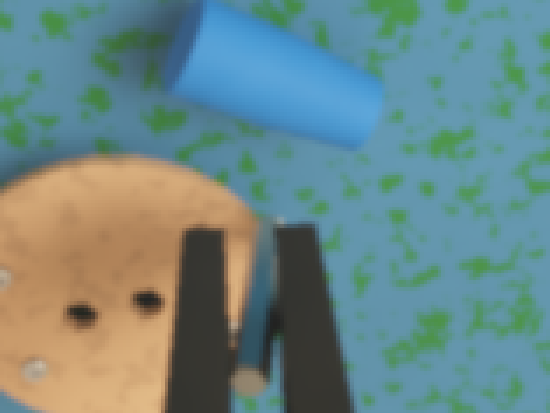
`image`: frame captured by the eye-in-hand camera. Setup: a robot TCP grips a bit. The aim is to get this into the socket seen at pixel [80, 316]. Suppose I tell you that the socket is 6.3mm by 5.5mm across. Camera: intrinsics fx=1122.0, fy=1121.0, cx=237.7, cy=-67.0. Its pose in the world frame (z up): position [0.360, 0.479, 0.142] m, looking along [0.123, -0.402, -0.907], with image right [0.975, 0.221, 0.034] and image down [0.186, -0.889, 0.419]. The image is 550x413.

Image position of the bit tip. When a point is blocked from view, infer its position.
(270, 227)

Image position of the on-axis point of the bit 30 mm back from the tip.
(248, 380)

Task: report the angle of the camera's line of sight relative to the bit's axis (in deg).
39.1 deg

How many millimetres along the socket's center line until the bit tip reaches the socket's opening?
1.6 mm

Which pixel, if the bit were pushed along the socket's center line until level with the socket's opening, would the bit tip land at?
(270, 220)

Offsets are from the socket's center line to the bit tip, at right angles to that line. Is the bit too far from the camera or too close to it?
Too close to the camera, by 19.4 mm.

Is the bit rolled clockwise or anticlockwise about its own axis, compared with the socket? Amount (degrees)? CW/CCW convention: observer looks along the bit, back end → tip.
Unclear from this view: probably between 25.0 deg clockwise and 5.0 deg anticlockwise. A closer look or another angle would help.

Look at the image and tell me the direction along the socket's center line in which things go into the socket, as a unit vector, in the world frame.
[0.00, 0.00, -1.00]

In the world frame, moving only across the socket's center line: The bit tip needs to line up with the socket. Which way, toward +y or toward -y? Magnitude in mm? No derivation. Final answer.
-y, 24.2 mm

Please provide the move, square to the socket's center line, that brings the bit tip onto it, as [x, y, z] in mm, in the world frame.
[-25.0, -24.2, 0.0]

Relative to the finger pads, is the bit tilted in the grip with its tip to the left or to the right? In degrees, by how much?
right, 8.0 deg

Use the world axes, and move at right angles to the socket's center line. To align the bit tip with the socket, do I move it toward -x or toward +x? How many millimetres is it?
-x, 25.0 mm

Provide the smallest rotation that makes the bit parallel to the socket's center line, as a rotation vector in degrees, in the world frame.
[-1, 9, 0]

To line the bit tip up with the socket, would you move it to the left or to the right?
left
